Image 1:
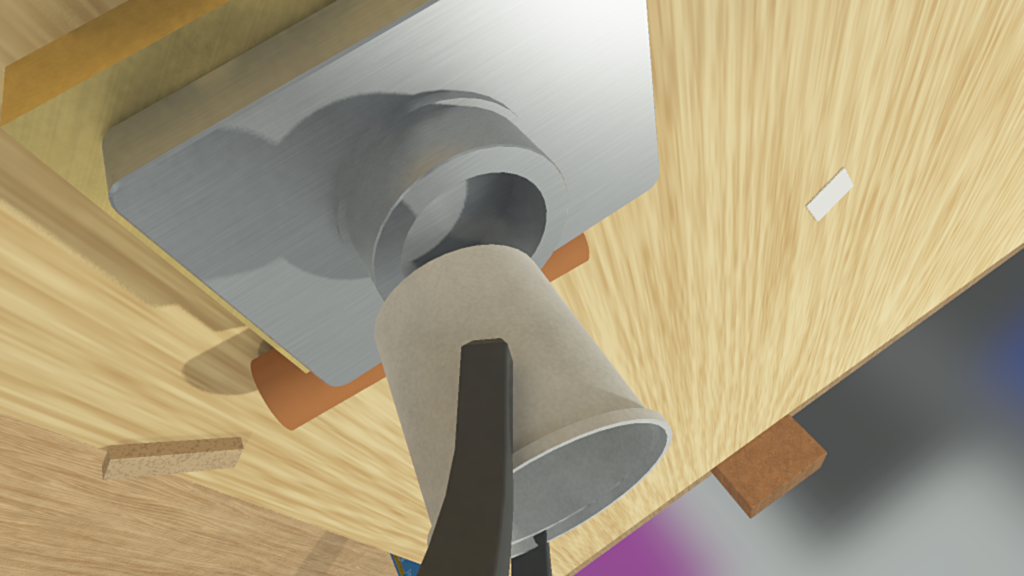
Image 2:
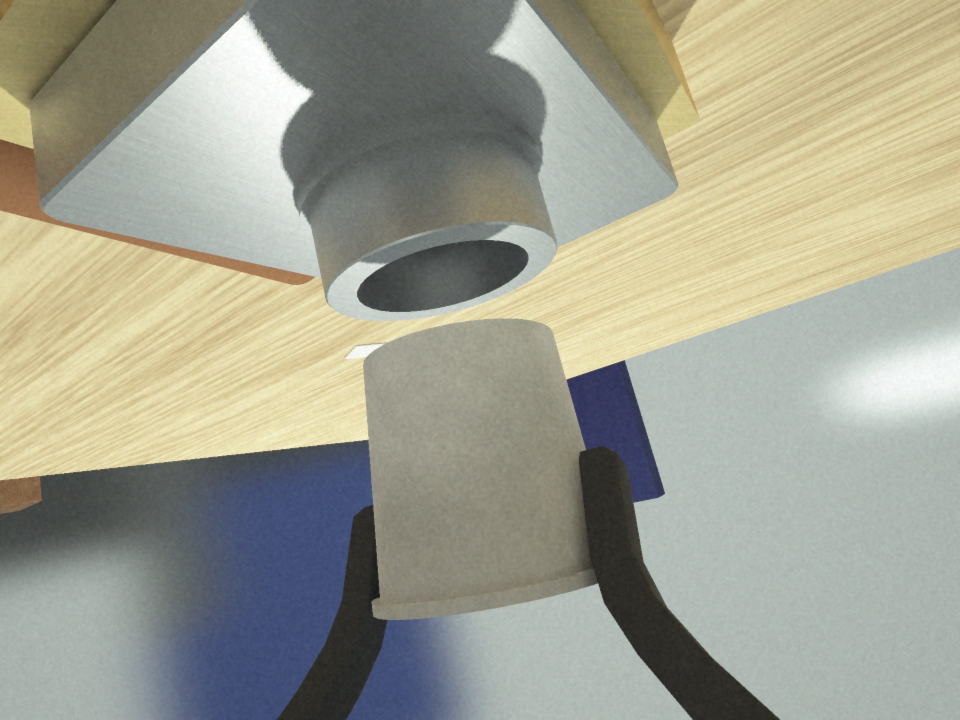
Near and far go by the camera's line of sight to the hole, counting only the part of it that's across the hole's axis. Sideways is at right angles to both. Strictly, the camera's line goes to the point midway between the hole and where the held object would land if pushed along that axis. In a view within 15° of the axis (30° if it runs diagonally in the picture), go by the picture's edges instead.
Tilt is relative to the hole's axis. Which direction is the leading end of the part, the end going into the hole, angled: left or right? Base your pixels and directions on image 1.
right
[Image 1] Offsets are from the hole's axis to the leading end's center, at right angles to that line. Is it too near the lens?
Yes
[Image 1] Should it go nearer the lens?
No
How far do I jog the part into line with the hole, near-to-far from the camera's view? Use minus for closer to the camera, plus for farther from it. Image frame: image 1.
+7.9 mm
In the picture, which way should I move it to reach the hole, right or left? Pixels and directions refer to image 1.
right
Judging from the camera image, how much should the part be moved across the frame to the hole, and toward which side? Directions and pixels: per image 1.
12.1 mm toward the right
